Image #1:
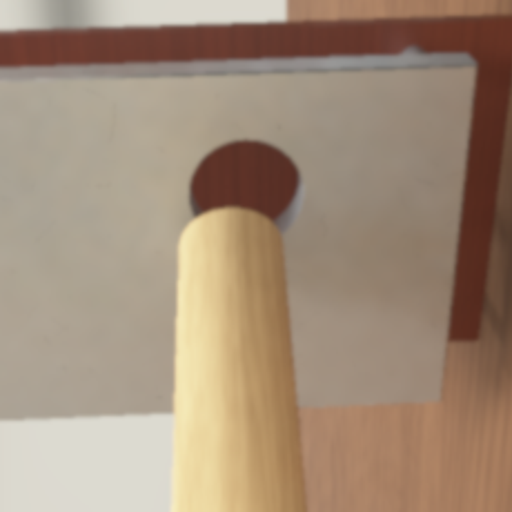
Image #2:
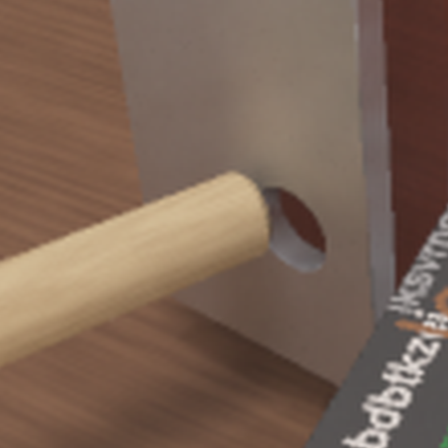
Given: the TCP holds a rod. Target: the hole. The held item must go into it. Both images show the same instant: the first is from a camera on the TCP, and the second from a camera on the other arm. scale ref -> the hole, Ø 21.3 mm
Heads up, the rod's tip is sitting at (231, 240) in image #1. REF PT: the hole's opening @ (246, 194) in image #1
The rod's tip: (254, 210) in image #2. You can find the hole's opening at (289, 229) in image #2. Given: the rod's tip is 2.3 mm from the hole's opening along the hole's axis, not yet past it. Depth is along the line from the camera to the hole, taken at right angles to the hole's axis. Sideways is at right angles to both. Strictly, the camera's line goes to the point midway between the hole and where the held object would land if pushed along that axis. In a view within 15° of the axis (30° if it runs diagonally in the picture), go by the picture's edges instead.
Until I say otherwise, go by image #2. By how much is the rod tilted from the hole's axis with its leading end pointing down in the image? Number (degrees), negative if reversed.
12
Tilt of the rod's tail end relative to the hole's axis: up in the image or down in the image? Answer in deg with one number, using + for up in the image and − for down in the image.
12
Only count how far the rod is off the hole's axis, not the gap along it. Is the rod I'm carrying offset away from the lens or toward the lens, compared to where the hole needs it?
It's offset away from the lens.
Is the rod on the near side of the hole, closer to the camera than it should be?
No
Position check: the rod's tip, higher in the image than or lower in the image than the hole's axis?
Higher
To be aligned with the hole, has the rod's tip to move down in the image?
Yes
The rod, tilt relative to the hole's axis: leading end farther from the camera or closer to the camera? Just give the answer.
Closer
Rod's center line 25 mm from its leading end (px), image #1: (234, 341)
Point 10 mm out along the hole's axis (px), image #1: (248, 217)
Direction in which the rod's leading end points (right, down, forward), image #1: [-0.03, -0.72, 0.69]
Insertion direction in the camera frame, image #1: [-0.05, -0.49, 0.87]
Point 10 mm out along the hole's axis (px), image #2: (258, 252)
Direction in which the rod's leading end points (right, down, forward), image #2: [0.80, -0.31, 0.52]
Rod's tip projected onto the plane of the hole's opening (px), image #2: (261, 205)
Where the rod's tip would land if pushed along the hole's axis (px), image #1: (231, 235)
